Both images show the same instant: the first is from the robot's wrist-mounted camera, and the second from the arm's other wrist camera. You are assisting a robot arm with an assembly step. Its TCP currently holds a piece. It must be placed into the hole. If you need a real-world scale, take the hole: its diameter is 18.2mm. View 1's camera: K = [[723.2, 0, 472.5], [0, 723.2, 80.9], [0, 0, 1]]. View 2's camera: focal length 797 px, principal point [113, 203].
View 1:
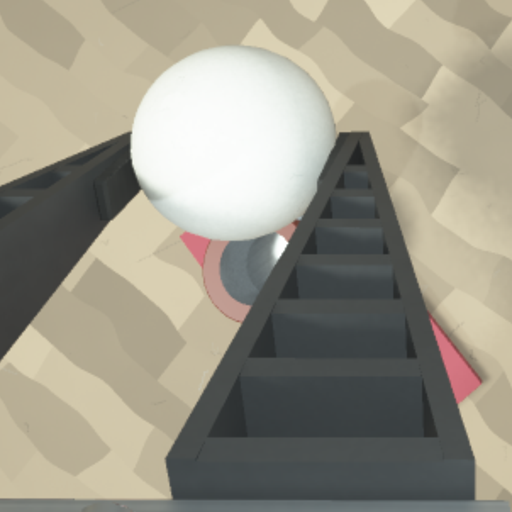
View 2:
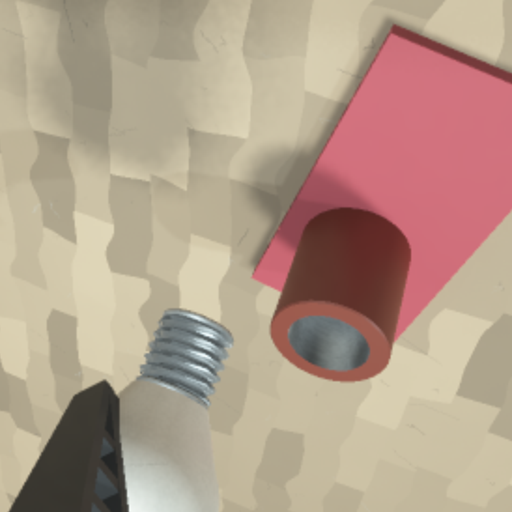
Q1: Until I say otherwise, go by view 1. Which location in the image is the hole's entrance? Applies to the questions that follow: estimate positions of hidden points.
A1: [256, 266]

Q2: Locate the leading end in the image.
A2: [340, 196]

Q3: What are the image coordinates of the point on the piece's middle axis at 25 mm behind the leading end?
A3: [277, 162]

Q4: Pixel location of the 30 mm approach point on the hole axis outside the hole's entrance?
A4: [200, 277]

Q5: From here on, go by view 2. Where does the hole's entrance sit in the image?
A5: [328, 343]

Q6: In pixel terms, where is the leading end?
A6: [198, 324]

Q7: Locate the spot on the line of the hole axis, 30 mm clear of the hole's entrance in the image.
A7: [296, 456]

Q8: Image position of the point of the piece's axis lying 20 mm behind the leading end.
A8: [164, 411]

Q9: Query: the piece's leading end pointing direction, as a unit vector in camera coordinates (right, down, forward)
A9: [0.39, -0.84, 0.38]

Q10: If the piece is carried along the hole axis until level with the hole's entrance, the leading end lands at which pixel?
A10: [217, 283]

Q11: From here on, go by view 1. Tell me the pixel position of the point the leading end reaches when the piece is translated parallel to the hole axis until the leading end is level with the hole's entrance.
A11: [354, 197]

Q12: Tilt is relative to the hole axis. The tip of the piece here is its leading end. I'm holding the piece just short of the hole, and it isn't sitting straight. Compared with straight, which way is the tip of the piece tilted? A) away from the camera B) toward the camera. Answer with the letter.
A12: B

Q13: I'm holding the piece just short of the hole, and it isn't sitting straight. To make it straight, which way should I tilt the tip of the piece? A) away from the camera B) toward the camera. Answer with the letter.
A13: A

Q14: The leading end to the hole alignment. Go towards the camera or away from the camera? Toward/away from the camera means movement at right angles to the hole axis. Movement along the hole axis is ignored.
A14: Away

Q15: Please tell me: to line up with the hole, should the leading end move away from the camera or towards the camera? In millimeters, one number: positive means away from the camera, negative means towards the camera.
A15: 24.4

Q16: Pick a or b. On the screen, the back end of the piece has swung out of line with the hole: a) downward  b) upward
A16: b

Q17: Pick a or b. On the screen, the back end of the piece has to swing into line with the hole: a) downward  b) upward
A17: a
